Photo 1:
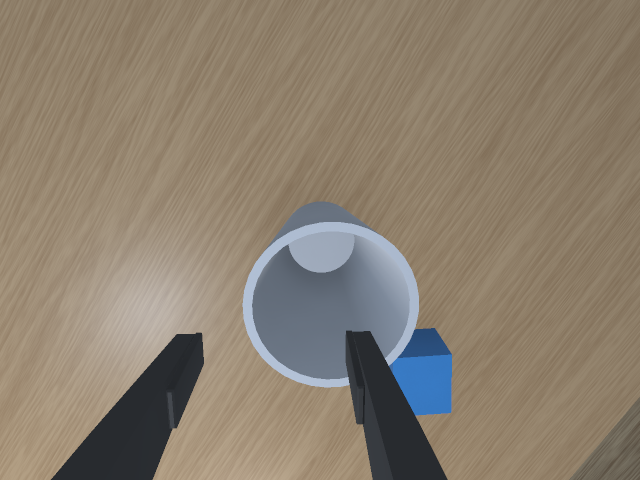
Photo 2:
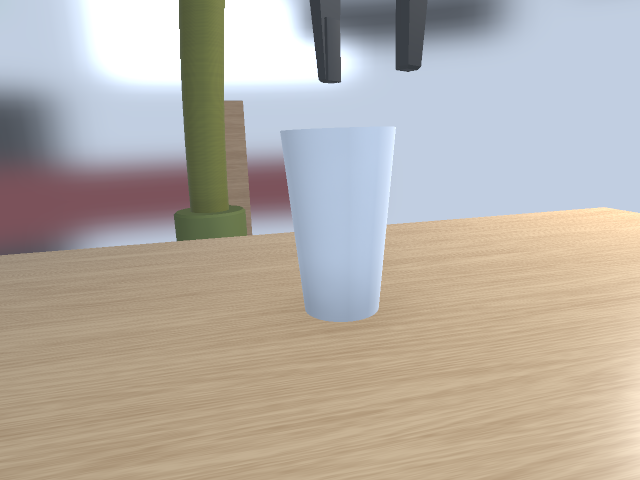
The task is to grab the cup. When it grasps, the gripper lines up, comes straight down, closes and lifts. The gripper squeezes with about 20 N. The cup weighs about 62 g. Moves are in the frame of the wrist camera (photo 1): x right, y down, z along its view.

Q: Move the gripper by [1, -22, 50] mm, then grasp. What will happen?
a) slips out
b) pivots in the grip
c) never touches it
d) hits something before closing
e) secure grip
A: e

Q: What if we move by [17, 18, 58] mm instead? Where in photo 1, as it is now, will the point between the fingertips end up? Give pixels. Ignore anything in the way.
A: [325, 356]

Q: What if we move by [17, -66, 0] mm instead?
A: [329, 140]
